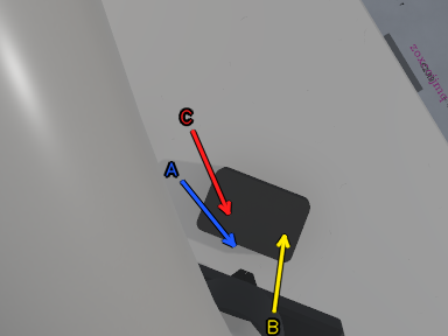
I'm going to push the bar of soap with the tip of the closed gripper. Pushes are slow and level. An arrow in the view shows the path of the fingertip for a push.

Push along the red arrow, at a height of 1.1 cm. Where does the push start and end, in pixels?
From (193, 131) to (228, 212)

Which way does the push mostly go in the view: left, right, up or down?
down

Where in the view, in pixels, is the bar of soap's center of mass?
(254, 213)

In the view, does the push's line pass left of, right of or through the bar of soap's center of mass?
Left of it

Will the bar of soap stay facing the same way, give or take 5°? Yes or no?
No
